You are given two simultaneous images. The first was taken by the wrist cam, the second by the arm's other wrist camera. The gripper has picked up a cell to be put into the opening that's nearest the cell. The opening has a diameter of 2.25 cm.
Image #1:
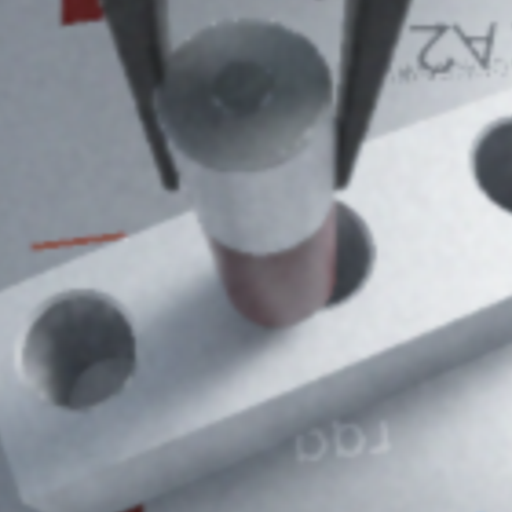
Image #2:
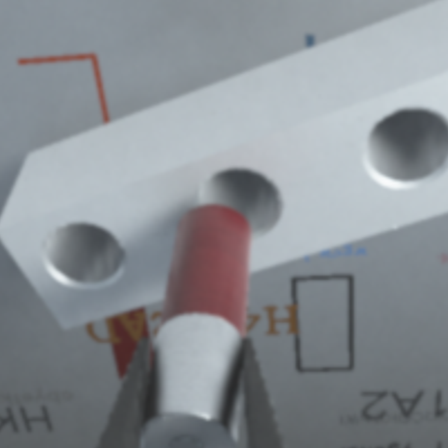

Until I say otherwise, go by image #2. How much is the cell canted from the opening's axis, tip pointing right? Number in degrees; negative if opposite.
+2.3
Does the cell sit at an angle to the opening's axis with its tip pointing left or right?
right
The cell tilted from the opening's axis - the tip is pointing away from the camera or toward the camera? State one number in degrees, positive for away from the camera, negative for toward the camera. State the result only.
-4.1
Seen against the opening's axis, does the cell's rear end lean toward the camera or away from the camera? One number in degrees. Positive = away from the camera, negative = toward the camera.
+4.1
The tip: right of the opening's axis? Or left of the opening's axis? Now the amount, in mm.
left, 6.1 mm
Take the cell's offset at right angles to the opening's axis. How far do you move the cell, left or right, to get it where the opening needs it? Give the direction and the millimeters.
6.1 mm right
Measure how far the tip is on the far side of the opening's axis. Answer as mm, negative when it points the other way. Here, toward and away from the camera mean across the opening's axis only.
+6.5
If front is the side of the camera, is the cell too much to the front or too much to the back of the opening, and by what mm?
Too much to the back, 6.5 mm.
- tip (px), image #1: (278, 274)
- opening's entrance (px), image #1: (311, 251)
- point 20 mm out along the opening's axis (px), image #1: (313, 206)
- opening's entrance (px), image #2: (237, 205)
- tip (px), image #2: (214, 232)
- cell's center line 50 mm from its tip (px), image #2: (196, 371)
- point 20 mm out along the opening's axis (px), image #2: (236, 248)
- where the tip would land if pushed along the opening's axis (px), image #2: (215, 223)
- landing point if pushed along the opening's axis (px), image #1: (279, 282)
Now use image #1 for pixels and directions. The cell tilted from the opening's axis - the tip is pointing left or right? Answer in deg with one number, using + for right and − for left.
+2.4
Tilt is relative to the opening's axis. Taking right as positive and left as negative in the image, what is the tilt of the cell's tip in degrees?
2.4°
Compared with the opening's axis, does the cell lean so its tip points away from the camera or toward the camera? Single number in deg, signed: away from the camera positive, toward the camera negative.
+4.0
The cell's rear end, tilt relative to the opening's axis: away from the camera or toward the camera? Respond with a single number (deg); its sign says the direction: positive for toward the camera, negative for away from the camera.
+4.0
